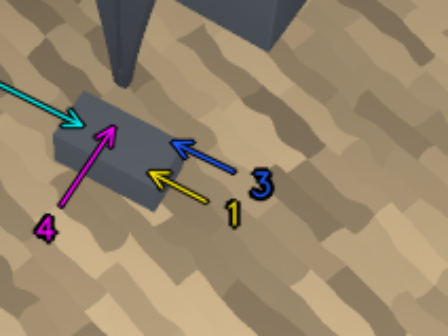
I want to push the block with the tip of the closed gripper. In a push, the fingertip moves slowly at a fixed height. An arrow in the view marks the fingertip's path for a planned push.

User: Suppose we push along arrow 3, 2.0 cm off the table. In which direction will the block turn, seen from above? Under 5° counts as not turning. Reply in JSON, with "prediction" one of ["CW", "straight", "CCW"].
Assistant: {"prediction": "CCW"}
